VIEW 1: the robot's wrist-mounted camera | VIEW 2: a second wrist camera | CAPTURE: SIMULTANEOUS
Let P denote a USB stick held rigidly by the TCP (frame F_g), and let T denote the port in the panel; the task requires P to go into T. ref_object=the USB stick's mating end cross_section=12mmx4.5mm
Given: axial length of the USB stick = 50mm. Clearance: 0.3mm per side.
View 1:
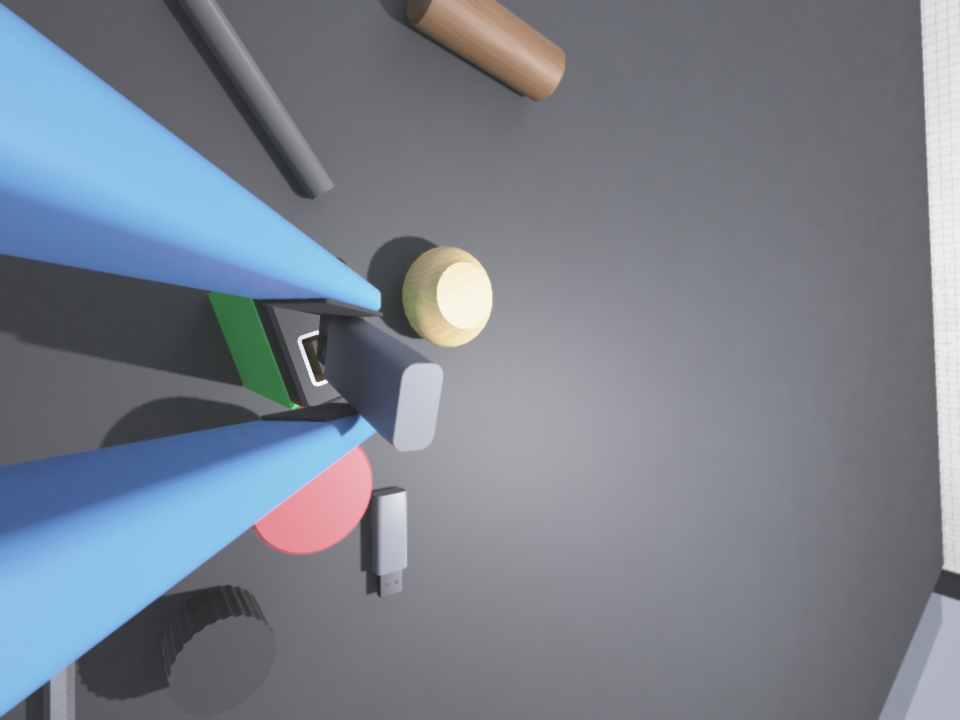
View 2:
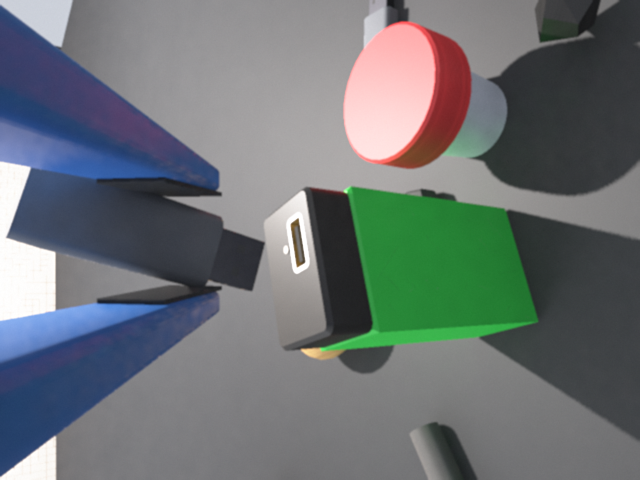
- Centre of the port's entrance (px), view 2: [297, 242]
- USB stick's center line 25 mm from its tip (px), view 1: [363, 365]
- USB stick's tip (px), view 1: [326, 336]
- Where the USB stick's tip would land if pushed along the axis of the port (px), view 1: [310, 335]
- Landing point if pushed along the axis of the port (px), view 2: [300, 267]

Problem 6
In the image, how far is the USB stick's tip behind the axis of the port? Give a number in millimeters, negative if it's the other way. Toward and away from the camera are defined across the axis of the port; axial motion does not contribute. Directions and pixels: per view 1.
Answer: -2.4

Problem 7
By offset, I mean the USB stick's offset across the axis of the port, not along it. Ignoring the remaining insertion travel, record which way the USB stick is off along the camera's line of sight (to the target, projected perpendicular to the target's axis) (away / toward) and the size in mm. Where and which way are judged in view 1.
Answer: Toward, 2.4 mm
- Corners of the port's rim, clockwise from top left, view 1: [300, 339], [318, 333], [333, 376], [316, 383]

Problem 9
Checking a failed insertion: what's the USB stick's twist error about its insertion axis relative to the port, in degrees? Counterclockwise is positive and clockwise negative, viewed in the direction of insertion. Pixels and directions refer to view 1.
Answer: -20.2°
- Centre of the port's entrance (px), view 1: [317, 358]
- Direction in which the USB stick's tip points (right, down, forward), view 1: [-0.56, -0.28, 0.78]
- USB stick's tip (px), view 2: [255, 266]
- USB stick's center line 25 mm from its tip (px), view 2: [153, 235]
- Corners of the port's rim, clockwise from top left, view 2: [289, 223], [299, 215], [306, 263], [296, 269]
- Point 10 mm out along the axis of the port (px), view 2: [263, 240]
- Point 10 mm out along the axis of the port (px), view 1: [330, 360]
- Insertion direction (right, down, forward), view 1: [-0.59, -0.05, 0.81]

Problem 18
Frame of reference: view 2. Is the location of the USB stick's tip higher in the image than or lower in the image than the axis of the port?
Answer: Lower
